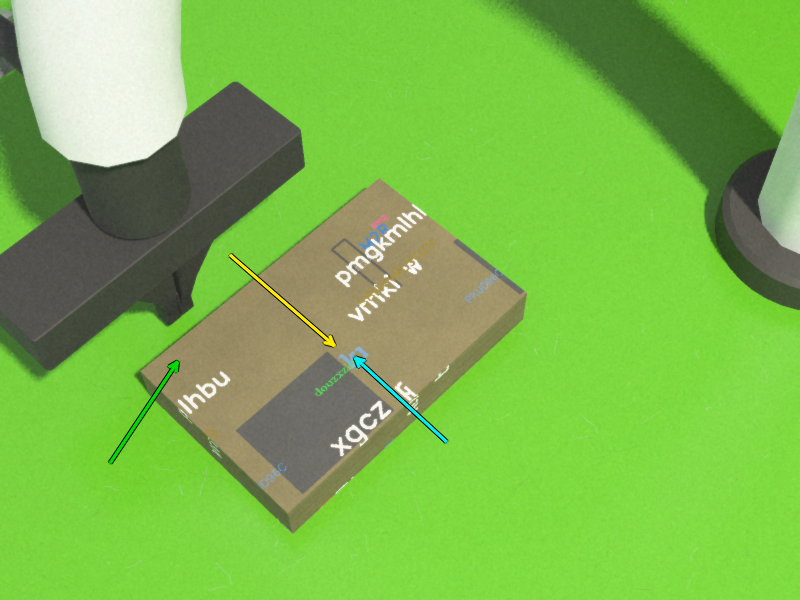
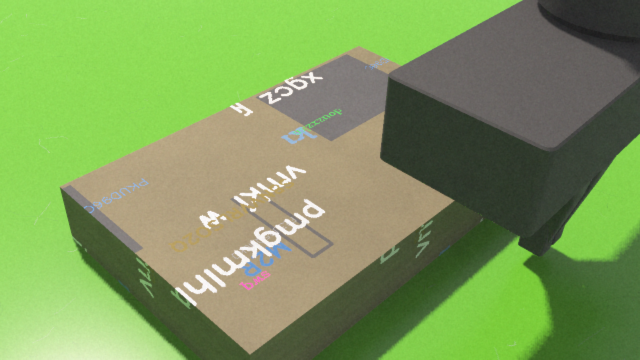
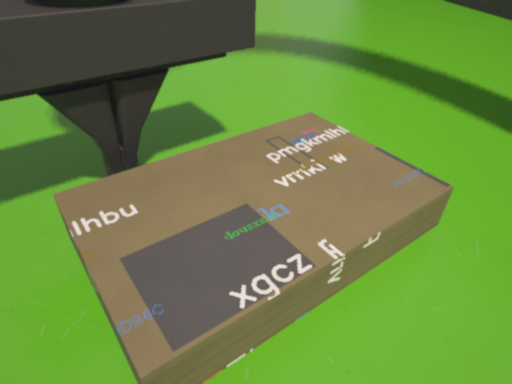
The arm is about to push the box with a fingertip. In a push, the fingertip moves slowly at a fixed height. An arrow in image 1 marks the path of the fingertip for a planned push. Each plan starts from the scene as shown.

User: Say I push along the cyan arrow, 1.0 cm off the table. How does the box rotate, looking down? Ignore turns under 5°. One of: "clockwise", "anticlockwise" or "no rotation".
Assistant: no rotation

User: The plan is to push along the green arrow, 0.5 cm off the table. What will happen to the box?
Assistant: It slides, and turns clockwise by about 10° (seen from above).
